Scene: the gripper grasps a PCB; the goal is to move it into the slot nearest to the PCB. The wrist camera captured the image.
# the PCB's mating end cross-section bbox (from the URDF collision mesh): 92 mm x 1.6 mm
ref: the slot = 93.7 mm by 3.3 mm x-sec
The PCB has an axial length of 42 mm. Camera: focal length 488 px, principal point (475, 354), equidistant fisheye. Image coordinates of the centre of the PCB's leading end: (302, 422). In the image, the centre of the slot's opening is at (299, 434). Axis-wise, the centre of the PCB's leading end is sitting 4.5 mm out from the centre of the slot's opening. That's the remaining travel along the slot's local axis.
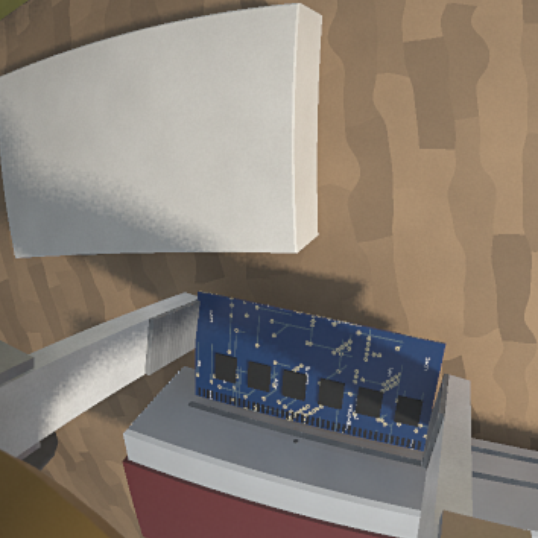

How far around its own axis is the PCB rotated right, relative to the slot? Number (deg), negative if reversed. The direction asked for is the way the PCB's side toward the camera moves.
-3
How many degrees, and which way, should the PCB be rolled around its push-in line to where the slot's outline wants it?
3° counterclockwise.
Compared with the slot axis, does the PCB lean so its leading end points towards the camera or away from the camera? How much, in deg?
Towards, 9 deg
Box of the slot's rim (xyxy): [188, 401, 419, 465]
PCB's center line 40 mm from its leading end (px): (312, 319)
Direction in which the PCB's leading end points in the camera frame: [-0.22, 0.92, 0.32]
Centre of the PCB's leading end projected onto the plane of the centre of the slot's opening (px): (302, 432)
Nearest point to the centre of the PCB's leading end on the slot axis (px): (300, 424)
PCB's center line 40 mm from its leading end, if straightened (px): (312, 327)
